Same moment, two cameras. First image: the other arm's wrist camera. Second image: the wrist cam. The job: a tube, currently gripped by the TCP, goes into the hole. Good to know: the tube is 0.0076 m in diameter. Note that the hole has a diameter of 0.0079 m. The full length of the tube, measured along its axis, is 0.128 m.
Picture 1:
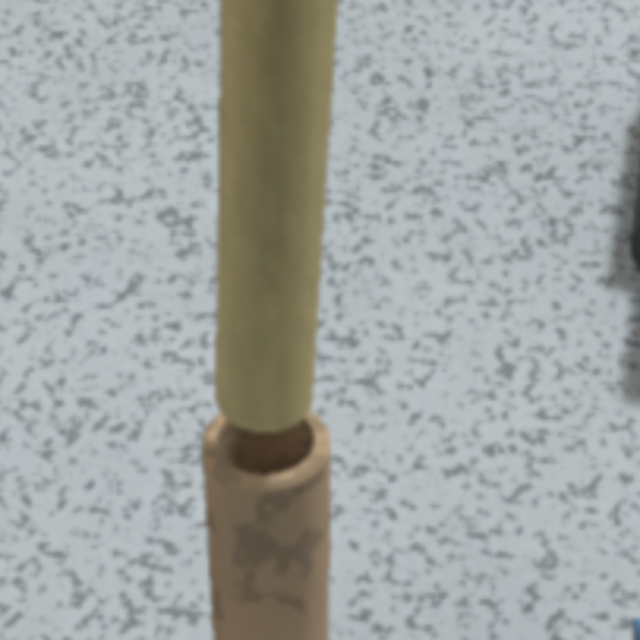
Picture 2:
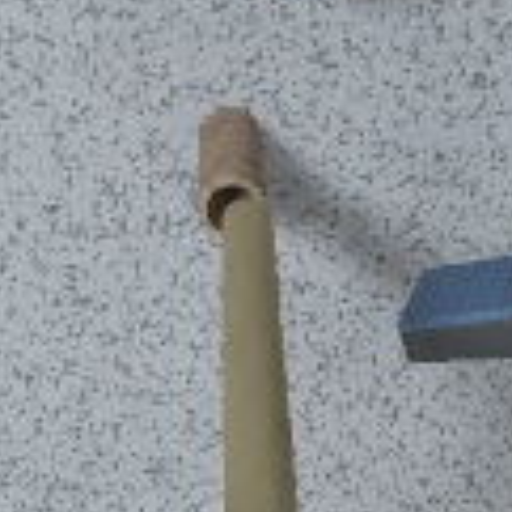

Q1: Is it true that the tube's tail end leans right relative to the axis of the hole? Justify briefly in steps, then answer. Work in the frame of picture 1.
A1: Tip at [263, 396]
30 mm back along its center line: [276, 72]
If it were straight, that would be at [254, 69]
The difference has a component of 21.5 px right
At about 15.17 px/mm, that's 21.5 / 15.17 = 1.4 mm
Its tail end leans asin(1.4 / 30) = 3° that way, so its tip points left
Final answer: yes
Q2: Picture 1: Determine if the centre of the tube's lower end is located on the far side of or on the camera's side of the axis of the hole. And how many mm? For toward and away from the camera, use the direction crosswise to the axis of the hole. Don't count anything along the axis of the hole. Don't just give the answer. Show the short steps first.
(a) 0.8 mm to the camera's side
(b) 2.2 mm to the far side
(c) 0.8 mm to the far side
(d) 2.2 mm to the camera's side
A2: Picture 1: tip at [263, 396], hole at [265, 439]
Picture 2: tip at [247, 223], hole at [232, 209]
Let g be the gap along the axis, d the offset away from picture 1's camera, and s the offset to the right in picture 1
s ≈ -0.1 mm
In picture 1 it looks 3.3 mm out along the axis: 0.7 g + 0.71 d = 3.3
In picture 2 it looks 2.1 mm across the axis (right is positive): -0.96 d - 0.29 s = 2.1
Solving: g = 6.9 mm, d = -2.2 mm
Final answer: d
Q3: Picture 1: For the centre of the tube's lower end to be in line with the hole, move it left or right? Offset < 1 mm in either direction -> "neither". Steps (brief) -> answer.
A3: Tip at [263, 396], hole at [265, 439]
Gap along the axis ≈ 6.9 mm
Pushed straight in, it lands at [265, 459]
Its miss has a component of 0.8 px left
Scale that way ≈ 12.57 px/mm
Offset = 0.8 / 12.57 = 0.1 mm
Final answer: neither
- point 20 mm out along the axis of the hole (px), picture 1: [260, 245]
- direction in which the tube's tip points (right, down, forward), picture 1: [-0.02, 0.66, 0.75]
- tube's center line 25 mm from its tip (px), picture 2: [250, 285]
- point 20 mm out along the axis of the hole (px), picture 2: [233, 263]
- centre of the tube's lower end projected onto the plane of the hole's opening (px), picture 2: [246, 205]
